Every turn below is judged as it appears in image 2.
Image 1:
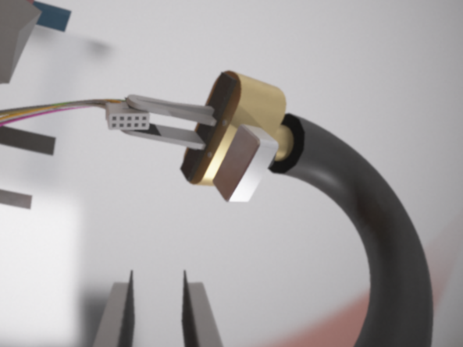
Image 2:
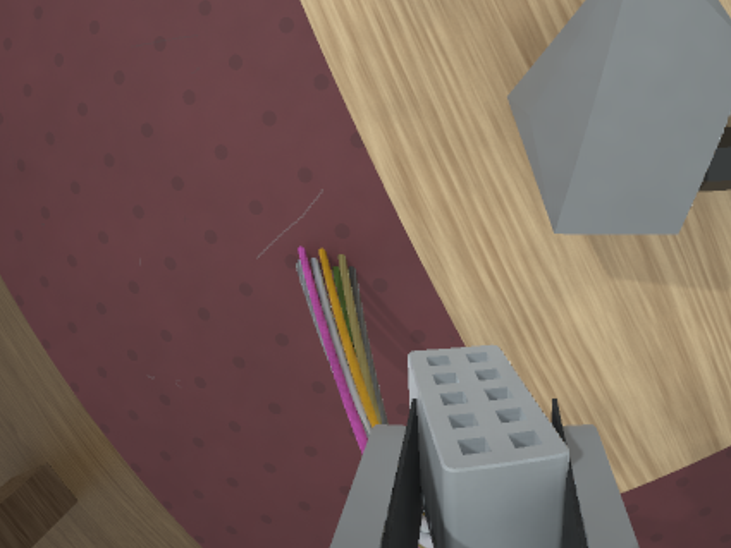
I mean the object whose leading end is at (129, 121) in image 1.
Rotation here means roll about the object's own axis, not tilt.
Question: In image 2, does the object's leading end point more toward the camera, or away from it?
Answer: toward
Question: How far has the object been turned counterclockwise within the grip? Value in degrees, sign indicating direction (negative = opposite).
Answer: 13
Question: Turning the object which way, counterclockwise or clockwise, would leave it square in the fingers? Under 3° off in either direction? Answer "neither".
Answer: clockwise
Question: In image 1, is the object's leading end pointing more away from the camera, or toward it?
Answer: toward
